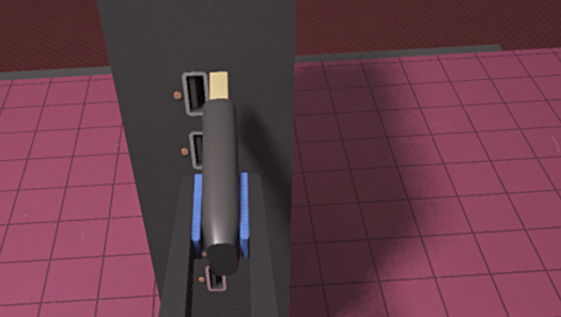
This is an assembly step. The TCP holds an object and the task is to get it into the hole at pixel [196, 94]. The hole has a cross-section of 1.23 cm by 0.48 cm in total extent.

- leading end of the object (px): (220, 89)
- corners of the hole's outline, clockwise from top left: (185, 75), (203, 75), (206, 112), (189, 112)
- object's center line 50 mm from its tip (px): (222, 247)
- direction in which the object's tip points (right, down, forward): [-0.04, -0.76, 0.64]
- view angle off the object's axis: 40°
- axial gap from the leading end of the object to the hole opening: 6.8 mm
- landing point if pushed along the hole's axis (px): (220, 75)

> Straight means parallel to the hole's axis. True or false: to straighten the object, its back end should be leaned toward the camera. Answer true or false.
true

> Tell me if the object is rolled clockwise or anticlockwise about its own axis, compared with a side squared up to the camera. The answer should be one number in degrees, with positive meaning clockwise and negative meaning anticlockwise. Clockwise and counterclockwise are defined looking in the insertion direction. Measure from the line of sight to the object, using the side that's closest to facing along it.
-3

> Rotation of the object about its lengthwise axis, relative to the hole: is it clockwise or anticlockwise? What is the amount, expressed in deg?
0°

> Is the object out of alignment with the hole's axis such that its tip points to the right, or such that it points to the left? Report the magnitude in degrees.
left, 2°

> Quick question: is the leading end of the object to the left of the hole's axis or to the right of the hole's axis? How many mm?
right, 6.2 mm

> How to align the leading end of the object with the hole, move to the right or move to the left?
left

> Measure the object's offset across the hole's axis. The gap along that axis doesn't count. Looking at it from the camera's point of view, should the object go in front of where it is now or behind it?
behind

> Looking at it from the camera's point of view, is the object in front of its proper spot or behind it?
front
